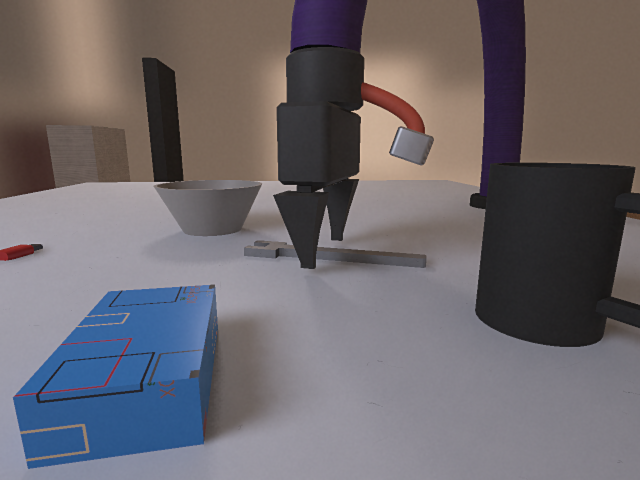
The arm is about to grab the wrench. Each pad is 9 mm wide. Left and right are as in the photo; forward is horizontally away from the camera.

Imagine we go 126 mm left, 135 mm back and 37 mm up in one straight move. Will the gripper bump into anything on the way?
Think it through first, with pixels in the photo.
Path of the gripper's tip: (324, 252) to (118, 252)
Height above the table: 5 mm to 42 mm
Nothing is in the way.
Answer: No.
